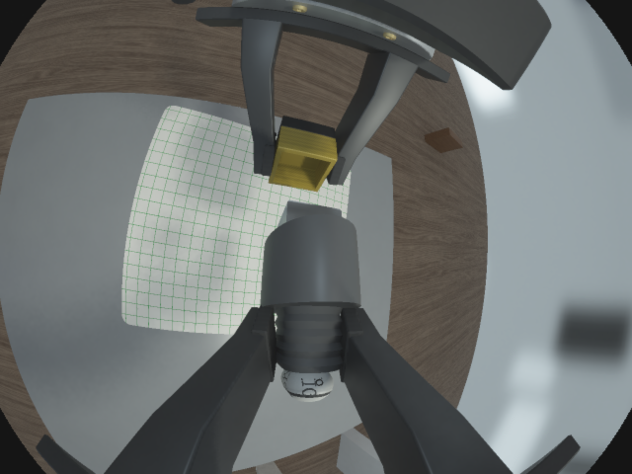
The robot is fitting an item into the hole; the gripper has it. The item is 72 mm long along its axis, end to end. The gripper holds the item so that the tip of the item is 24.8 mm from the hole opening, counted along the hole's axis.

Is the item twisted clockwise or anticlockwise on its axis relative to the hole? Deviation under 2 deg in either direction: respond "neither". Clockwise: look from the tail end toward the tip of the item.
neither

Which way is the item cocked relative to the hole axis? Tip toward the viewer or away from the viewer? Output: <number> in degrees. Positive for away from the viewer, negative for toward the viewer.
0

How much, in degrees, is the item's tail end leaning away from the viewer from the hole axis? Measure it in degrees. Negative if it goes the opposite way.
0

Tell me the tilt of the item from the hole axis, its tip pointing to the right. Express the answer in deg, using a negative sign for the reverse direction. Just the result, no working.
0

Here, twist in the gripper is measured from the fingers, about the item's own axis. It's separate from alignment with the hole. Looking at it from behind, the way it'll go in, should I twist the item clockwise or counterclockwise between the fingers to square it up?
counterclockwise

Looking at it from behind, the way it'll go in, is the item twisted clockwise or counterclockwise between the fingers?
clockwise

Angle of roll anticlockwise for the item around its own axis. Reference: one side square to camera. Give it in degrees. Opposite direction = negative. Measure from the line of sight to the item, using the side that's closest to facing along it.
-16
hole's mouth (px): (300, 172)
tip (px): (307, 216)
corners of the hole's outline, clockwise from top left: (281, 151), (331, 162), (315, 189), (272, 181)
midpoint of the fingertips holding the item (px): (307, 332)
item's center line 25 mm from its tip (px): (306, 273)
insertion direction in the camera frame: [0.00, -0.92, 0.40]
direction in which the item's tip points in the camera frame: [0.00, -0.92, 0.40]
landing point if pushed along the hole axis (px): (308, 172)
